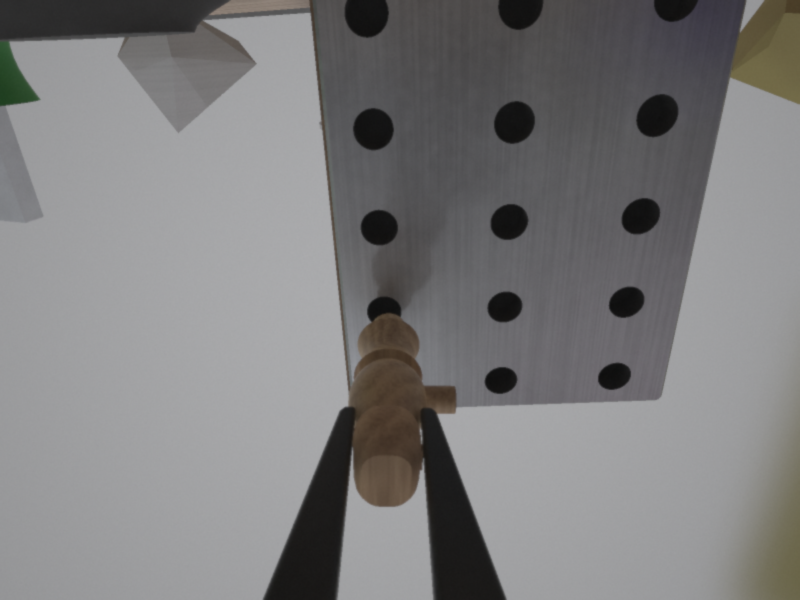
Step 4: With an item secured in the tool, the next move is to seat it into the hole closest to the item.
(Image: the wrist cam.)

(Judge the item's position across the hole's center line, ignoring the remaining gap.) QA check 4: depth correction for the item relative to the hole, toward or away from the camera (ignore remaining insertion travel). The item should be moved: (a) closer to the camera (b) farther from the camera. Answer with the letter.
a

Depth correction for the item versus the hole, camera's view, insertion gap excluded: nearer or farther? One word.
nearer

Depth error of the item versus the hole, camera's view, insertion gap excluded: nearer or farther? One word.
farther

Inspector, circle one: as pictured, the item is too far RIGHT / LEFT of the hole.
Right

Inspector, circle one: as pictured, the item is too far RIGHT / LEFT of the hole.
Right

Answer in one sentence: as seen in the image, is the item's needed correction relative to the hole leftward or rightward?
Its needed correction is leftward.
